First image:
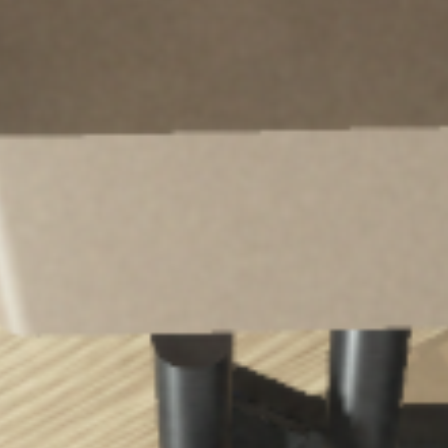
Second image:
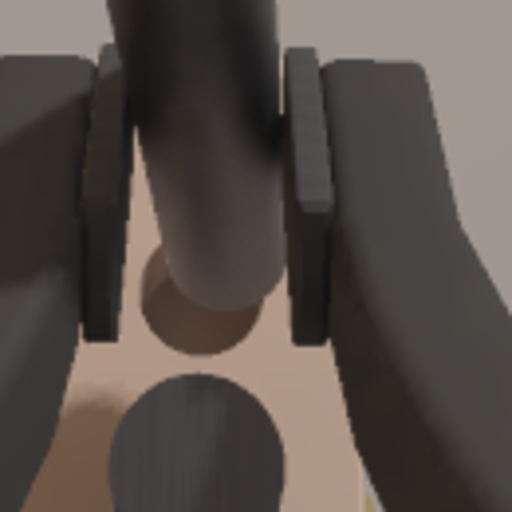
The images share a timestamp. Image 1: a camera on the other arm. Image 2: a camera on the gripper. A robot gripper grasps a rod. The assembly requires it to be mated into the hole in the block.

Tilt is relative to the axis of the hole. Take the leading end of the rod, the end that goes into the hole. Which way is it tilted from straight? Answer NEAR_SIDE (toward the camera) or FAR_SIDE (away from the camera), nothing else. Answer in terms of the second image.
NEAR_SIDE
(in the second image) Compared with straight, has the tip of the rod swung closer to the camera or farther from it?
closer
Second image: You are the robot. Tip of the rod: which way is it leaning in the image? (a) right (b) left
a
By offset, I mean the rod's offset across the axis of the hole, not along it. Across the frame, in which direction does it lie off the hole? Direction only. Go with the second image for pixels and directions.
right
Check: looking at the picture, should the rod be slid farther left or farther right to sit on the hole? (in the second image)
Farther left
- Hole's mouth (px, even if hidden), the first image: (186, 252)
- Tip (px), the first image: (192, 336)
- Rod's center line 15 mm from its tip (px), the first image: (194, 408)
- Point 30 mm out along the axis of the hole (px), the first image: (199, 416)
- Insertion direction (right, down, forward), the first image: [-0.01, -0.72, -0.70]
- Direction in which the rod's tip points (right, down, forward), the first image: [0.02, -0.67, -0.74]
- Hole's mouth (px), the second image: (201, 291)
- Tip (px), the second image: (227, 247)
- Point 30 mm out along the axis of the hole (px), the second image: (202, 165)
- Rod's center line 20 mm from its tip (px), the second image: (212, 146)
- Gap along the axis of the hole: 1.2 cm
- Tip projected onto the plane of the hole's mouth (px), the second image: (225, 292)
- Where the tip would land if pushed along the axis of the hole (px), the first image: (186, 264)
